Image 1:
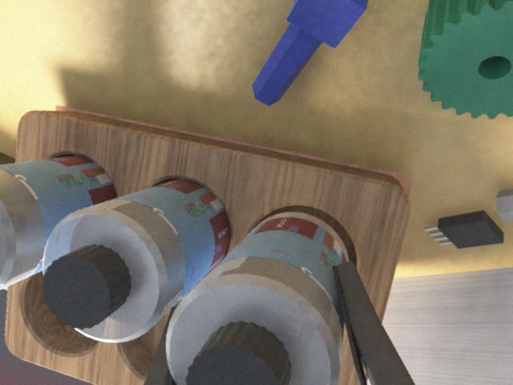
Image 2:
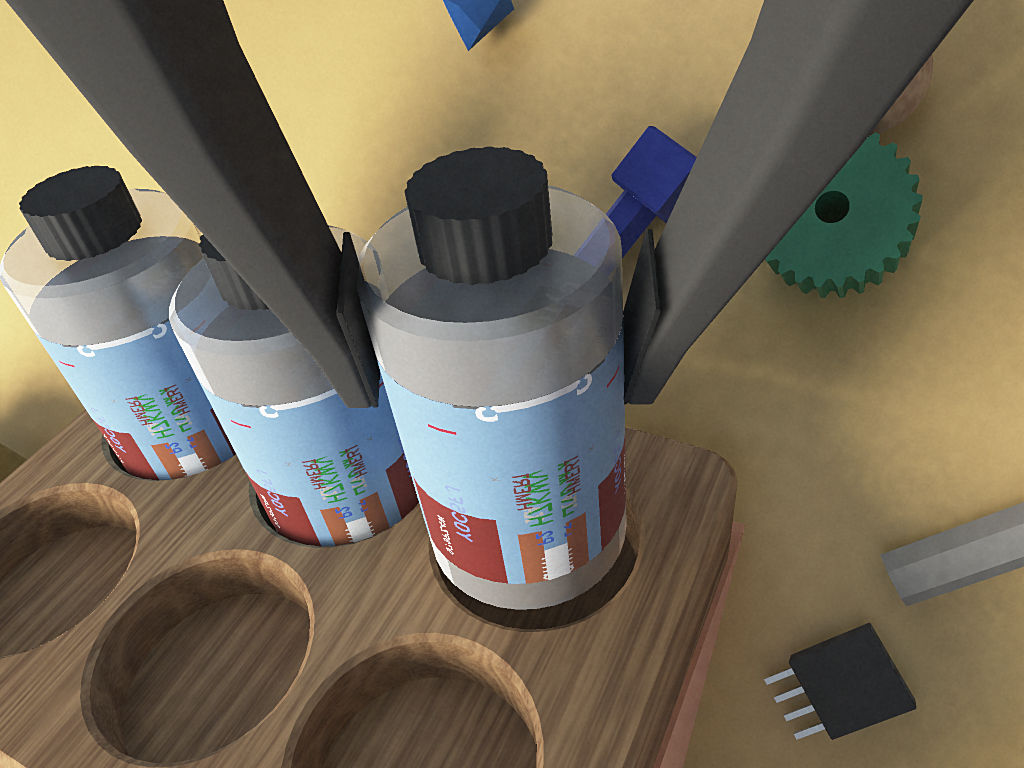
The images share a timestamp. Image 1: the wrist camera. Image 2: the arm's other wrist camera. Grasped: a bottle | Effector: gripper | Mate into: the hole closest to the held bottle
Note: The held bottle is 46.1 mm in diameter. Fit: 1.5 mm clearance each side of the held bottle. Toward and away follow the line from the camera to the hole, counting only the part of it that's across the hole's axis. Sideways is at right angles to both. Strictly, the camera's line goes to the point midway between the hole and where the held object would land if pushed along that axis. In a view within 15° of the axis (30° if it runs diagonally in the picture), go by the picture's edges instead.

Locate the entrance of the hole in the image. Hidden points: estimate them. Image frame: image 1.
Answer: [298, 261]
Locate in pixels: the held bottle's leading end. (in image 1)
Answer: [294, 263]
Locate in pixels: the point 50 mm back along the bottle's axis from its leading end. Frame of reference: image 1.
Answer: [271, 312]
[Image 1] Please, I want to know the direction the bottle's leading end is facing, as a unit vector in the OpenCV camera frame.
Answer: [0.24, -0.16, 0.96]
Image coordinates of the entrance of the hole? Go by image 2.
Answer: [535, 532]
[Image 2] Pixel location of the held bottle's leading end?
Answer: [528, 527]
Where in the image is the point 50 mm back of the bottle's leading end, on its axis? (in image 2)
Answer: [505, 374]
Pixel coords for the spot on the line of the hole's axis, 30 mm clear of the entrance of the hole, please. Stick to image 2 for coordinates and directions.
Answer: [523, 449]
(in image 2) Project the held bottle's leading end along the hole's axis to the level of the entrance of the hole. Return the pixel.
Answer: [529, 532]
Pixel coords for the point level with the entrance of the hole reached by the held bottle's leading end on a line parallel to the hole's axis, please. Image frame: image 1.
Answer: [295, 261]
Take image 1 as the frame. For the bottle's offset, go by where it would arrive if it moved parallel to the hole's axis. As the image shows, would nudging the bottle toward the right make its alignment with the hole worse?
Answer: No
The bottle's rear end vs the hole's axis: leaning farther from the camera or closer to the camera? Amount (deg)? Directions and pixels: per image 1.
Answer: 0°
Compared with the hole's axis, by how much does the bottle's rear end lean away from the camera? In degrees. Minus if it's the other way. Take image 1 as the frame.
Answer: 0
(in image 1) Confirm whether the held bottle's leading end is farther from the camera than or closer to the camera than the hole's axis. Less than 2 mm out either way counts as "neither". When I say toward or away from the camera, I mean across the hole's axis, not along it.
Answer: neither
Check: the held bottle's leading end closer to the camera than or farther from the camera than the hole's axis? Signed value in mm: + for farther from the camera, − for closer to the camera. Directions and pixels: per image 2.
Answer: 0.3
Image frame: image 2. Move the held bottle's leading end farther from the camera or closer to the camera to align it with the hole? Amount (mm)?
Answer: Closer, 0.3 mm
